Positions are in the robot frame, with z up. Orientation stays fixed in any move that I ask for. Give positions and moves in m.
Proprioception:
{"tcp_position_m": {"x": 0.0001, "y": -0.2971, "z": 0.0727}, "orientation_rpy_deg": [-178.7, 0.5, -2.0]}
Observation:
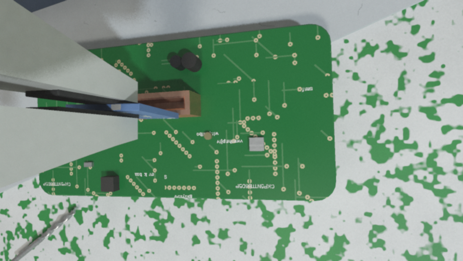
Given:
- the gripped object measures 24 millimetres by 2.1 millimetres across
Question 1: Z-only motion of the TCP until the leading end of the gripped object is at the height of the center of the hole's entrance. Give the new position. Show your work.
Now at {"x": 0.0001, "y": -0.2971, "z": 0.0727}
Move by {"x": 0.0000, "y": 0.0000, "z": -0.0021}
x: 0.0001 + 0.0000 = 0.0001
y: -0.2971 + 0.0000 = -0.2971
z: 0.0727 - 0.0021 = 0.0706
Answer: {"x": 0.0001, "y": -0.2971, "z": 0.0706}
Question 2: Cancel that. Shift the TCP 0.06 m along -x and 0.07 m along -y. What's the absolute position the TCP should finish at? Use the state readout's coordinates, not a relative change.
{"x": -0.0599, "y": -0.3671, "z": 0.0727}
